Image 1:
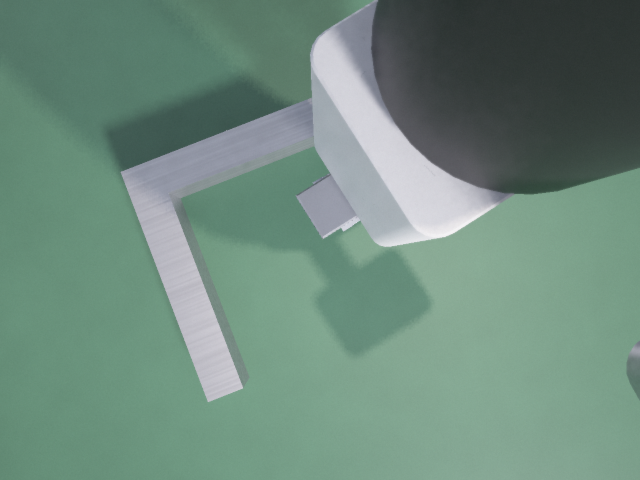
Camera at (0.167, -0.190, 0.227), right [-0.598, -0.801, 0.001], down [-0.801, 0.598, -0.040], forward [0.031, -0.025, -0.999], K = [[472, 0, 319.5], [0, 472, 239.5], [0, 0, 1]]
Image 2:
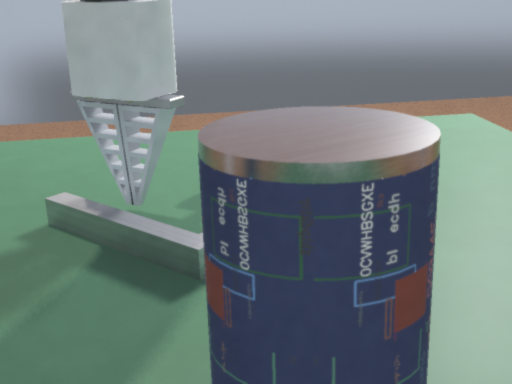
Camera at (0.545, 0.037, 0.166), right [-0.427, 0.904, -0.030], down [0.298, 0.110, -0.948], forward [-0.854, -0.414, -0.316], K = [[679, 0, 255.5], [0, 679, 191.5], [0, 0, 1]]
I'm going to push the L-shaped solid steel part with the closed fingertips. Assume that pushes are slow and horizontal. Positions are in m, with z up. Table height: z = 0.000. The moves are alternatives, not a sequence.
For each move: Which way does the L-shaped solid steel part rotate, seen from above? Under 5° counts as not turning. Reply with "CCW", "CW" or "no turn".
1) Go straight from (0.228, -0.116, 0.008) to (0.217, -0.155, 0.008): no turn
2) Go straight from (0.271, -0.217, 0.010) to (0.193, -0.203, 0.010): CW
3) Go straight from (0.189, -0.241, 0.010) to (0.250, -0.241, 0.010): CCW
